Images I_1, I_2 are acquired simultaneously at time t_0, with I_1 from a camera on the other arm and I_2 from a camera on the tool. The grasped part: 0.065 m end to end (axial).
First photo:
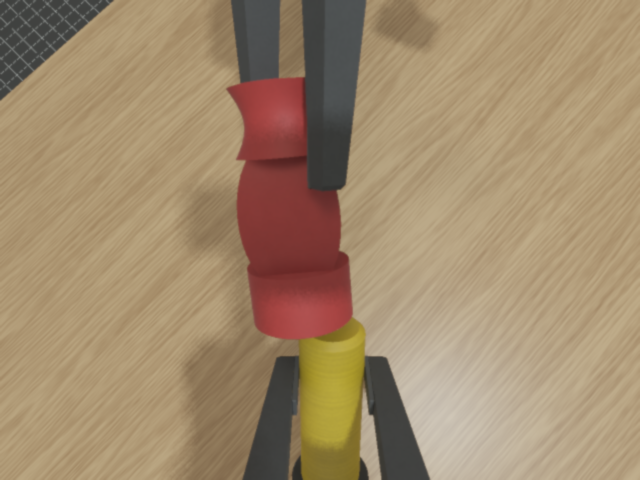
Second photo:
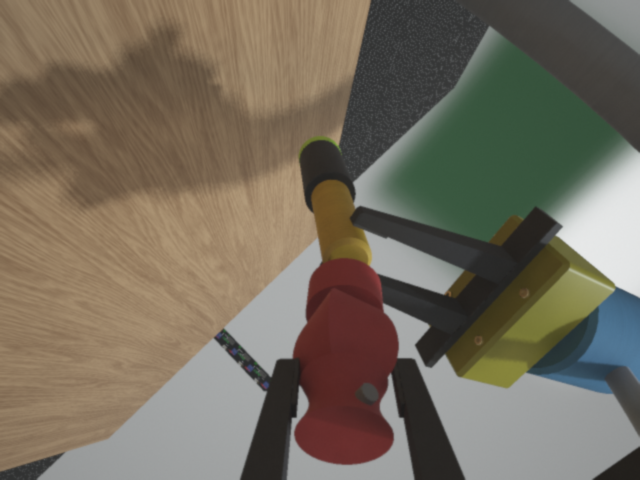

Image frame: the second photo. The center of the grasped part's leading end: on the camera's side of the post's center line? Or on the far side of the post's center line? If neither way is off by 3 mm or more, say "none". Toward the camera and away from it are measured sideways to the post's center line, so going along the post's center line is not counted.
far side
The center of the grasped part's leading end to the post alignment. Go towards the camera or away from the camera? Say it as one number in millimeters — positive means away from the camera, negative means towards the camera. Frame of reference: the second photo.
-8.0
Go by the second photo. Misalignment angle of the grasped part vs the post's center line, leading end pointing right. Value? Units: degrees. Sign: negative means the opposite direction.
9
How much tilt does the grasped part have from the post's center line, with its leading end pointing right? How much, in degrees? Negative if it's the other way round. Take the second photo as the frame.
9
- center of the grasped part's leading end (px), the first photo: [303, 315]
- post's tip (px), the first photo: [332, 325]
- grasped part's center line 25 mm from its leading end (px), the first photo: [295, 234]
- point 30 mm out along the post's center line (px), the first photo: [333, 235]
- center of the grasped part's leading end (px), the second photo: [344, 287]
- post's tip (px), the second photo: [348, 261]
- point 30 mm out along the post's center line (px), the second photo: [361, 310]
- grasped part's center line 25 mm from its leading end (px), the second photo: [344, 331]
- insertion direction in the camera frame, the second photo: [-0.09, -0.51, 0.85]
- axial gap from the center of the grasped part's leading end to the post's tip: 5.3 mm
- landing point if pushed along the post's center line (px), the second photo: [342, 279]
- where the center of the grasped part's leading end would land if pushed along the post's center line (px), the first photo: [304, 330]
